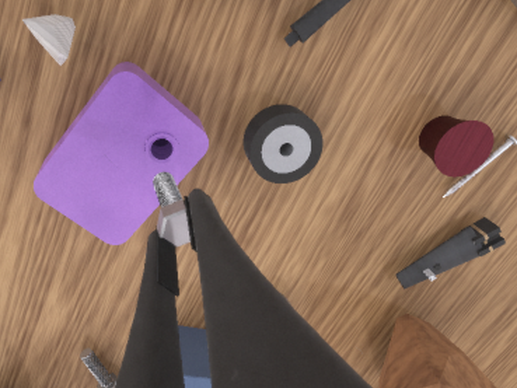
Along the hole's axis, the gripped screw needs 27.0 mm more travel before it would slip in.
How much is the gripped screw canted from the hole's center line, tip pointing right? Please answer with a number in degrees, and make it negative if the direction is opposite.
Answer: -6.7
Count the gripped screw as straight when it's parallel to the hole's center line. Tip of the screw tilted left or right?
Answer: Left
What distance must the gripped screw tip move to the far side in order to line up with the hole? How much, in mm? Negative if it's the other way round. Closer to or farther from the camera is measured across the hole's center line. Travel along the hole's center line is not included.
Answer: -2.2
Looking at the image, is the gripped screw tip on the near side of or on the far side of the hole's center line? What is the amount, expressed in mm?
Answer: 2.2 mm to the far side
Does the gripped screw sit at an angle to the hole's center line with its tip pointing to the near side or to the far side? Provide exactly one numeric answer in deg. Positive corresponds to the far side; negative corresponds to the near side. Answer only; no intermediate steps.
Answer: -6.5
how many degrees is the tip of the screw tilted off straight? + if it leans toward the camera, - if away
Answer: +6.5°
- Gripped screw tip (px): [163, 181]
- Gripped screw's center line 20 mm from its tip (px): [174, 209]
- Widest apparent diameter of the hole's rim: 22 px
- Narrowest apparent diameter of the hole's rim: 21 px
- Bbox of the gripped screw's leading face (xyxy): [152, 171, 173, 190]
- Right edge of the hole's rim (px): [173, 148]
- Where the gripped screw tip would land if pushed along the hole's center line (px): [160, 155]
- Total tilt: 9.3 deg
